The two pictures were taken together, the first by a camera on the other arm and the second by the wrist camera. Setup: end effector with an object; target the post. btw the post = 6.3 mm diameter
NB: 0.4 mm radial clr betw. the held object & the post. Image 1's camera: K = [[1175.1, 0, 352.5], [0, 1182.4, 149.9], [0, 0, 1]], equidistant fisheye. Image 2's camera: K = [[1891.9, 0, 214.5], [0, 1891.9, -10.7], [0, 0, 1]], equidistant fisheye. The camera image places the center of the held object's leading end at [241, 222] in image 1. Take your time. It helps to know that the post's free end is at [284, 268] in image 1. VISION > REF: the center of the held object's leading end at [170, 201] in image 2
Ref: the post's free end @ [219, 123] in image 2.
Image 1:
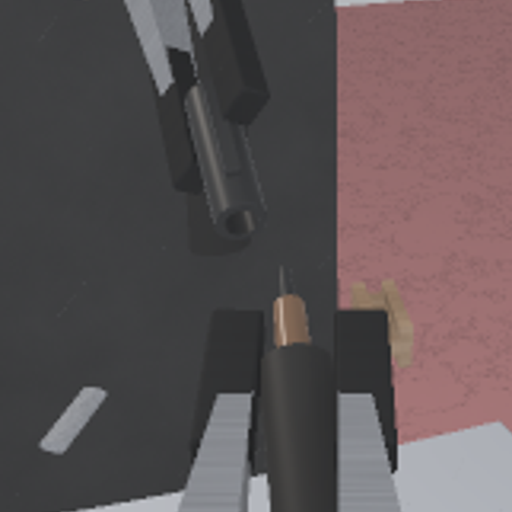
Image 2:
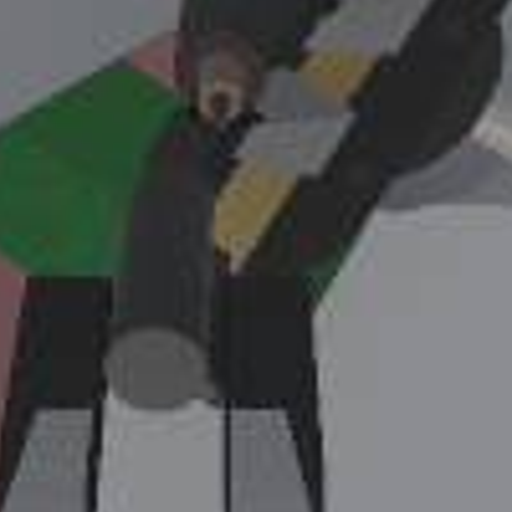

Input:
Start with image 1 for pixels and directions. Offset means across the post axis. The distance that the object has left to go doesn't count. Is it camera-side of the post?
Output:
No.
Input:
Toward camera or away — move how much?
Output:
2 mm toward the camera.
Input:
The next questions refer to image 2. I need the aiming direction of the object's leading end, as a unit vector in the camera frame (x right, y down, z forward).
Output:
[0.02, -0.39, 0.92]
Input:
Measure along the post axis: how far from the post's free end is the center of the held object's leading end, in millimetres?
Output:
15 mm
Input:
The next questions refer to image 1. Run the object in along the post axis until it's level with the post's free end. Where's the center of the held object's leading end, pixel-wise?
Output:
[246, 280]
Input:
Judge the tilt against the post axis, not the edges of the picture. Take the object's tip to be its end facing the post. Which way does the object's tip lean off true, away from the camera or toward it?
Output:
Away
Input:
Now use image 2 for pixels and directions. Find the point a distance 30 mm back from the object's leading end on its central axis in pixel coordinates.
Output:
[158, 338]
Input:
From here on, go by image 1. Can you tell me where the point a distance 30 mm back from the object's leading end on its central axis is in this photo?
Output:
[214, 119]
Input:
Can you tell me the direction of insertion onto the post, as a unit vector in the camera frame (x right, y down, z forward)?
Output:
[0.12, 0.66, -0.74]
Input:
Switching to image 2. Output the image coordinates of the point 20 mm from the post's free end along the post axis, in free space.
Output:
[218, 175]
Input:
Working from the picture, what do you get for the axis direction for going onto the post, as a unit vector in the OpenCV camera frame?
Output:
[0.01, -0.24, 0.97]
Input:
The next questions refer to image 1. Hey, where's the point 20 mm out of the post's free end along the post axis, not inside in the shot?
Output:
[276, 194]
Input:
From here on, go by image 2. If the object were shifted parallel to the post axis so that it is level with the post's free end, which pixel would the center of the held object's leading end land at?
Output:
[174, 160]
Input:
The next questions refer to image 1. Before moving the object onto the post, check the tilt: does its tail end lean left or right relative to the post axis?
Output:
Left
